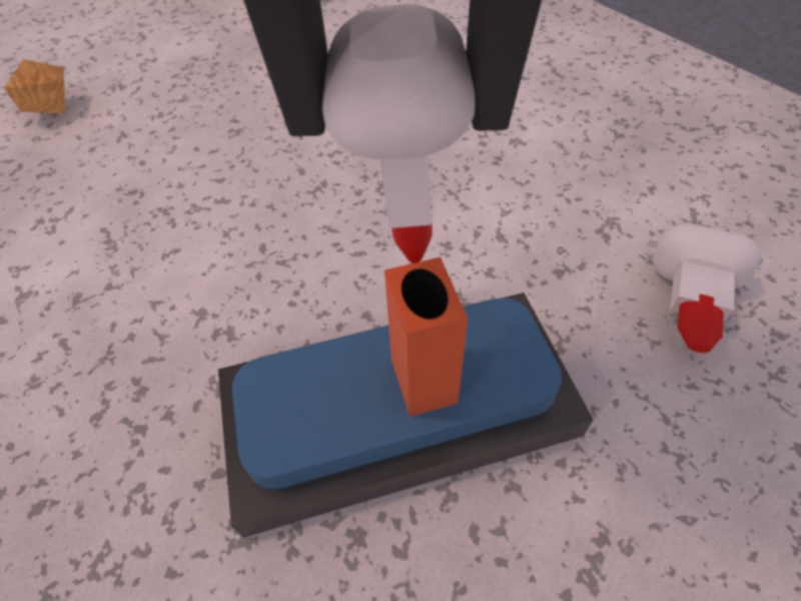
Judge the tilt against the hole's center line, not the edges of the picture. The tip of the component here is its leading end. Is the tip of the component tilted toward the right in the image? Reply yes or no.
yes
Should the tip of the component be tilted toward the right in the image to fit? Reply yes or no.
no
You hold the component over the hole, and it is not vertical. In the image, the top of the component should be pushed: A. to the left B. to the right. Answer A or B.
B
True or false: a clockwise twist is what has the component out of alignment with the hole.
True
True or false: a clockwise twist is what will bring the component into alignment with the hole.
False
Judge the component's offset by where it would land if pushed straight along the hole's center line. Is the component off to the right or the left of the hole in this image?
The left
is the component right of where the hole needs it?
no
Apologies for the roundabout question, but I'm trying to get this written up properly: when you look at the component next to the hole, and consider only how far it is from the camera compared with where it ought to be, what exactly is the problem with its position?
It's too far from the camera
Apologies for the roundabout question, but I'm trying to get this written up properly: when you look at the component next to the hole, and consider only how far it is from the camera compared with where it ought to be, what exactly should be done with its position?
Move it closer to the camera
